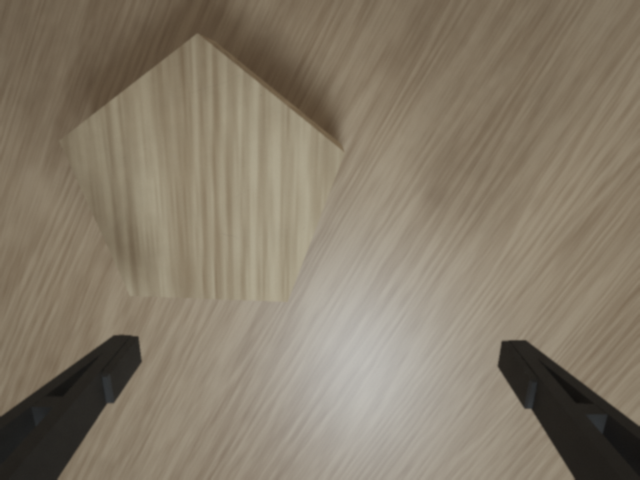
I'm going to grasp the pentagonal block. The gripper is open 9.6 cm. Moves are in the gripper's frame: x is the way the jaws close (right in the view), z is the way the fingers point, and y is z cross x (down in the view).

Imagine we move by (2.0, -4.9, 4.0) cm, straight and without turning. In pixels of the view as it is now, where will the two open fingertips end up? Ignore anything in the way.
(235, 147) and (535, 151)

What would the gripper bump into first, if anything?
The pentagonal block
